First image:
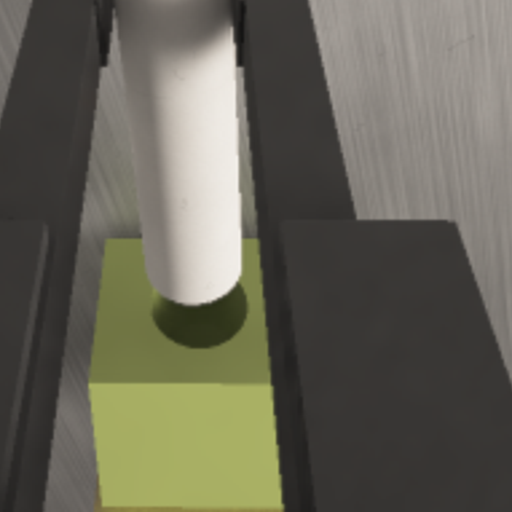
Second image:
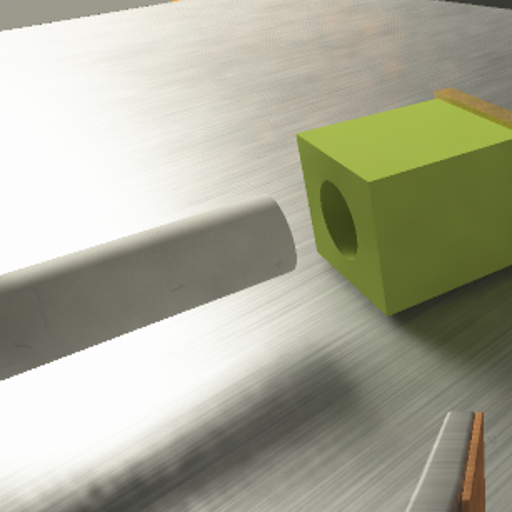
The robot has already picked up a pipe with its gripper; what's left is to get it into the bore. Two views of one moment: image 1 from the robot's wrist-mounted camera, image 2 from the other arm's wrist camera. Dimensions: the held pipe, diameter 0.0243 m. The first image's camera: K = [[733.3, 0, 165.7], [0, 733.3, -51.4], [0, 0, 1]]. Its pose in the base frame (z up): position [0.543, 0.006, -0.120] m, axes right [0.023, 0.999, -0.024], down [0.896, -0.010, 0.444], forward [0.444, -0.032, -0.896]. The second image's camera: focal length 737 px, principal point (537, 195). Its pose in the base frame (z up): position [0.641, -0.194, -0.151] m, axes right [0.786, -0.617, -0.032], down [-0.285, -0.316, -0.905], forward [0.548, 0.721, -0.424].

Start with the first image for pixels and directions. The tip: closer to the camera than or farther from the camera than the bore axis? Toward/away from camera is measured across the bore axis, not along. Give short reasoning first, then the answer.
The first image: tip at (193, 261), bore at (199, 303)
The second image: tip at (277, 232), bore at (338, 220)
Let g be the gap along the axis, d the offset away from the first image's camera, and s the offset to the right in the first image
s ≈ -1.4 mm
In the first image it looks 9.5 mm out along the axis: 0.61 g + 0.79 d = 9.5
In the second image it looks 17.4 mm out along the axis: 0.95 g + 0.14 d + 0.28 s = 17.4
Solving: g = 19.1 mm, d = -2.7 mm
Answer: closer
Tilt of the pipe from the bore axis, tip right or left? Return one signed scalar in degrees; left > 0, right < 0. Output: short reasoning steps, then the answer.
Tip at (193, 261)
50 mm back along its center line: (181, 103)
If it were straight, that would be at (191, 103)
The difference has a component of 10.7 px left
At about 4.49 px/mm, that's 10.7 / 4.49 = 2.4 mm
Its rear end leans asin(2.4 / 50) = 3° that way, so its tip points right
Answer: -3
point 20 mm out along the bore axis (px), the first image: (198, 250)
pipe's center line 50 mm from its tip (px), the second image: (90, 296)
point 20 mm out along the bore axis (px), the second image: (275, 240)
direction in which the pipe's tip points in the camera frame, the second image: [0.76, -0.30, 0.58]
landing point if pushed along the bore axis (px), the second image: (338, 213)
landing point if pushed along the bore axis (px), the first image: (193, 313)
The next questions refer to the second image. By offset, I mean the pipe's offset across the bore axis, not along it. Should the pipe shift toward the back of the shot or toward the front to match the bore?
Toward the back
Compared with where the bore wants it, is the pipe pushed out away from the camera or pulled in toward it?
Pulled in
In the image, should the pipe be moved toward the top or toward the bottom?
Bottom
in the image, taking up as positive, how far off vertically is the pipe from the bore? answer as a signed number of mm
+2.0 mm
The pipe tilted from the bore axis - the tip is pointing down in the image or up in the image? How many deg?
up, 1°
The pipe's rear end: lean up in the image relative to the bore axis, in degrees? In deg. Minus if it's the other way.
-1
